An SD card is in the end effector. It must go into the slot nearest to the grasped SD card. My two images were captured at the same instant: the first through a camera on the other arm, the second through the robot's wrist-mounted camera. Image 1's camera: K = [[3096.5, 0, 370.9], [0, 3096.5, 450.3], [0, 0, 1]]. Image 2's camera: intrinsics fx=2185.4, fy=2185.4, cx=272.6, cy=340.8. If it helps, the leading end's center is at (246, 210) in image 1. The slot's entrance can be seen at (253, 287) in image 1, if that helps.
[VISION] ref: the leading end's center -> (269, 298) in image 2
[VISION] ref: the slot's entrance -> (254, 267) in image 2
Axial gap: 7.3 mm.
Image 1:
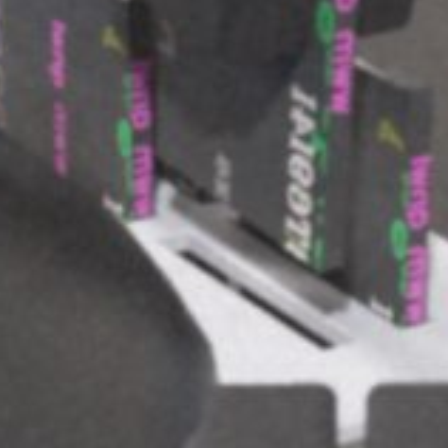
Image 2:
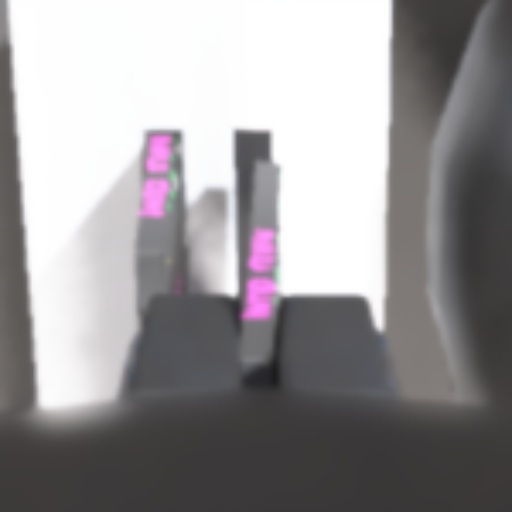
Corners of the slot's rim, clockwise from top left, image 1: (153, 238), (188, 230), (359, 340), (323, 350)
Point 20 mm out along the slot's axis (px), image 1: (253, 47)
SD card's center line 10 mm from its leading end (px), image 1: (251, 90)
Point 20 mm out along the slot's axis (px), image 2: (250, 395)
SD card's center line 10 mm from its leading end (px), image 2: (266, 358)
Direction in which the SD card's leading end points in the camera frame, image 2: [0.03, -0.48, 0.88]
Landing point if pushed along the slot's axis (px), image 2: (270, 254)
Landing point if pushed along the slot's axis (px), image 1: (246, 296)
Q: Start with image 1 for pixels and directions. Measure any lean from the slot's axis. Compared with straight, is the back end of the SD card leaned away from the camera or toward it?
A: Toward the camera
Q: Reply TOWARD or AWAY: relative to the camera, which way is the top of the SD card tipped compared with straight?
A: TOWARD
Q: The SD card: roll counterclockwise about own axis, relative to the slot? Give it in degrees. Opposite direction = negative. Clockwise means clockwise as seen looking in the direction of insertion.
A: -0.5
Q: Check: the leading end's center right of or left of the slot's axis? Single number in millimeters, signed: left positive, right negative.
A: 0.5
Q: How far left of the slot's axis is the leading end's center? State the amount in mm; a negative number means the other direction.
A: 0.5
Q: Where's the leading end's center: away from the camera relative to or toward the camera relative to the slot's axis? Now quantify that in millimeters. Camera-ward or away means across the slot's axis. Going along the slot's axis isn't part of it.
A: Toward, 1.7 mm
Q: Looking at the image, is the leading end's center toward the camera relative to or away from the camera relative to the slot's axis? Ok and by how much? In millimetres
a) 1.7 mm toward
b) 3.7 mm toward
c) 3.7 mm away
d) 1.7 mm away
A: a
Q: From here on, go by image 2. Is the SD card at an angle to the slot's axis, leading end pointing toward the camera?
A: No
